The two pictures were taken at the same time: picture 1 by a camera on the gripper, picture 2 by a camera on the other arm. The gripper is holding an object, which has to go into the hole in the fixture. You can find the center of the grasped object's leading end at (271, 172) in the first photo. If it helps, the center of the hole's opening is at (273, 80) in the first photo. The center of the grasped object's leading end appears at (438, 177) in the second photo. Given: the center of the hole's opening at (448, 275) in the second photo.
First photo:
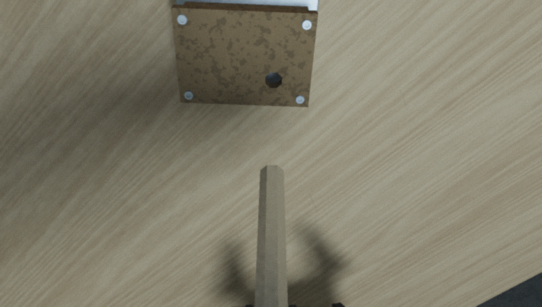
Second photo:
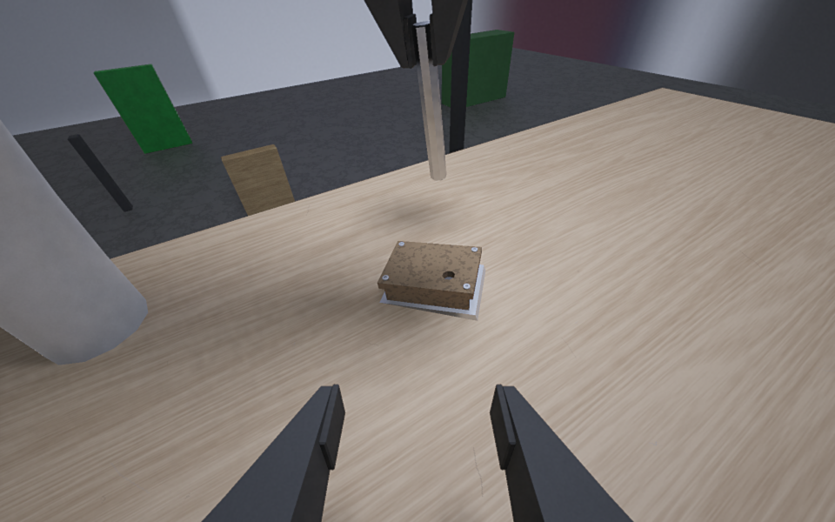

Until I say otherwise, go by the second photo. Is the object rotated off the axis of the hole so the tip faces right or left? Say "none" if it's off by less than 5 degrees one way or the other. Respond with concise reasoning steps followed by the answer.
Tip at (438, 177)
50 mm back along its center line: (429, 89)
If it were straight, that would be at (431, 86)
The difference has a component of 2.1 px left
At about 1.99 px/mm, that's 2.1 / 1.99 = 1.1 mm
Its rear end leans asin(1.1 / 50) = 1° that way, so its tip points right
Answer: none
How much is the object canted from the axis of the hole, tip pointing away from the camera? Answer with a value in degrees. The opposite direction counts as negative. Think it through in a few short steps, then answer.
If it were straight, the object would be seen about 63° from end-on
It's seen about 59° from end-on
Its rear end leans 63 - 59 = 4° toward the camera, so its tip points away from the camera
Answer: 4
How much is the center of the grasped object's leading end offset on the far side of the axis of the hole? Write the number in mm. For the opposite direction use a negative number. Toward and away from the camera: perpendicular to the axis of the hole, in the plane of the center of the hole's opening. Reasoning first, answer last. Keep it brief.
The second photo: tip at (438, 177), hole at (448, 275)
The first photo: tip at (271, 172), hole at (273, 80)
Let g be the gap along the axis, d the offset away from the second photo's camera, and s the offset to the right in the second photo
s ≈ -1.4 mm
In the second photo it looks 60.2 mm out along the axis: 0.72 g + 0.69 d = 60.2
In the first photo it looks 36.1 mm out along the axis: 0.41 g - 0.9 d - 0.17 s = 36.1
Solving: g = 84.8 mm, d = -1.2 mm
Answer: -1.2
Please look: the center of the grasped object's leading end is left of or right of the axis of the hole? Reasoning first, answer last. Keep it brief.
Tip at (438, 177), hole at (448, 275)
Gap along the axis ≈ 84.7 mm
Pushed straight in, it lands at (446, 276)
Its miss has a component of 1.8 px left
Scale that way ≈ 1.28 px/mm
Offset = 1.8 / 1.28 = 1.4 mm
Answer: left
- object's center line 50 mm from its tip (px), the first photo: (271, 284)
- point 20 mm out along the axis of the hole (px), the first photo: (273, 96)
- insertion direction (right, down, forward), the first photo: [0.00, -0.57, 0.82]
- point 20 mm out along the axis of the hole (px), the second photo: (447, 255)
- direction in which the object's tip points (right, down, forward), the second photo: [0.14, 0.70, 0.70]
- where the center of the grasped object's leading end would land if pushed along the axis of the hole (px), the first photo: (271, 82)
